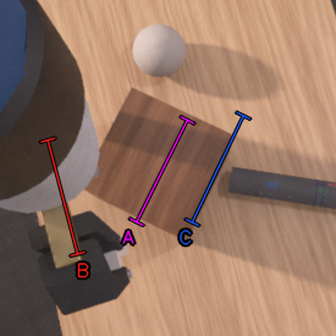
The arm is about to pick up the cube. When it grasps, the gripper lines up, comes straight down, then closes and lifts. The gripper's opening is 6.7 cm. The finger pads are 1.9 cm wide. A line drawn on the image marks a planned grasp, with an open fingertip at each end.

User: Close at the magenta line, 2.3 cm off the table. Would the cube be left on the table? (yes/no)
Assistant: no
